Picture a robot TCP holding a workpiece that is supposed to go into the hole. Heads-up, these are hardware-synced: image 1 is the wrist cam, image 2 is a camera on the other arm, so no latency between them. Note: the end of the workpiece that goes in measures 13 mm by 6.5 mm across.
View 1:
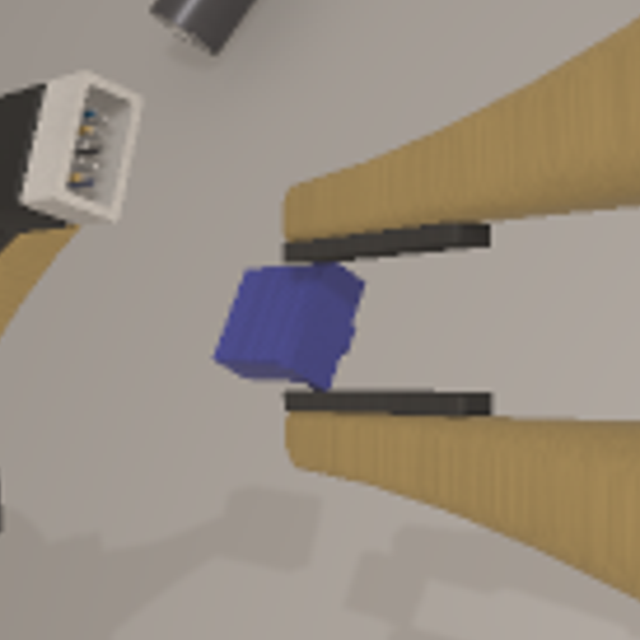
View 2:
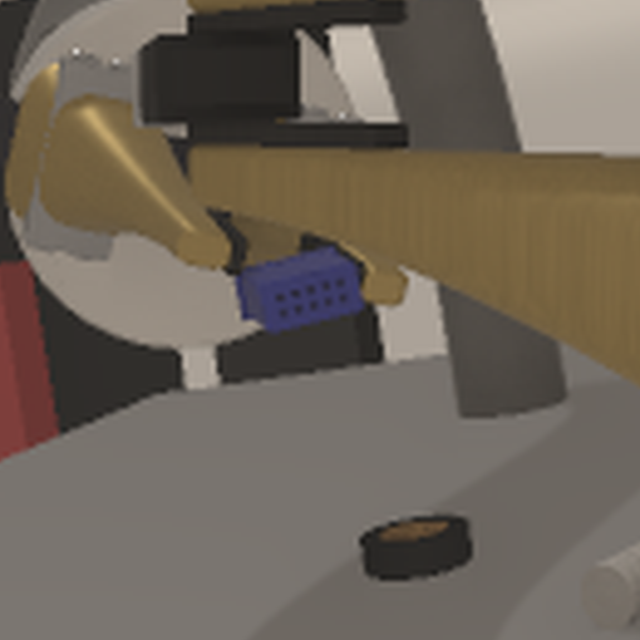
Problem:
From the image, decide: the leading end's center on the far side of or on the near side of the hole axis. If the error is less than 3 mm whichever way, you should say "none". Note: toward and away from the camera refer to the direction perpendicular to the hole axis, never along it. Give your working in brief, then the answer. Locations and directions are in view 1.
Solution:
Leading end at (245, 323), hole at (100, 145)
Gap along the axis ≈ 0.4 mm
Pushed straight in, it lands at (243, 323)
Its miss has a component of 124.9 px to the far side
Scale that way ≈ 6.34 px/mm
Offset = 124.9 / 6.34 = 19.7 mm
Answer: far side
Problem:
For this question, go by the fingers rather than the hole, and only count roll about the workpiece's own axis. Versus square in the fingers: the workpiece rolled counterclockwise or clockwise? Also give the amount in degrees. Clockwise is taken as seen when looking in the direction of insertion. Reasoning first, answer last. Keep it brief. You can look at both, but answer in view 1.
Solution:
Across its leading end, its midline runs from (228, 370) to (262, 277)
Square in the fingers, that would run from (245, 374) to (246, 272)
So it's rolled about 25° clockwise
Answer: clockwise, 25°
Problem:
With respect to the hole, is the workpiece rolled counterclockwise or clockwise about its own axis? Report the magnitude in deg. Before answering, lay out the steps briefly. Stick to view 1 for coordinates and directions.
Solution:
Across its leading end, its midline runs from (228, 370) to (262, 277)
Matched to the hole, that would run from (235, 373) to (255, 274)
So it's rolled about 11° clockwise
Answer: clockwise, 11°
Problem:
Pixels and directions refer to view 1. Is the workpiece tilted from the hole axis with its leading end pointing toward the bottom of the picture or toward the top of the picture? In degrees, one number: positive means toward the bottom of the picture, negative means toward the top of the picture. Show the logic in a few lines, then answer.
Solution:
Leading end at (245, 323)
10 mm back along its center line: (299, 323)
If it were straight, that would be at (301, 322)
The difference has a component of 0.7 px toward the bottom of the picture
At about 8.26 px/mm, that's 0.7 / 8.26 = 0.1 mm
Its tail end leans asin(0.1 / 10) = 1° that way, so its leading end points toward the top of the picture
Answer: -1
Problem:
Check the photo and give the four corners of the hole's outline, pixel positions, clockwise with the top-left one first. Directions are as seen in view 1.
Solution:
(88, 82), (133, 103), (111, 208), (64, 190)
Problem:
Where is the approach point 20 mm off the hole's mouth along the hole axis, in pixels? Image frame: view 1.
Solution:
(213, 122)
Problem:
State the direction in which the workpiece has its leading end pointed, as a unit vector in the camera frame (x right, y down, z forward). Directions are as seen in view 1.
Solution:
[-0.62, -0.04, 0.79]
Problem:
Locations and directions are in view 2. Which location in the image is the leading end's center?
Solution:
(312, 297)
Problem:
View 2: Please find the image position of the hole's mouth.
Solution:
(195, 88)
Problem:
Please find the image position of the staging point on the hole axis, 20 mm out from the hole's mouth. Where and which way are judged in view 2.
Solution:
(171, 96)
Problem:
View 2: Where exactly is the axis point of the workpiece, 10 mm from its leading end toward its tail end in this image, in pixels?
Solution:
(295, 287)
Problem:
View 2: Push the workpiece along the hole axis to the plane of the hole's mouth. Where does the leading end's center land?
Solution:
(313, 298)
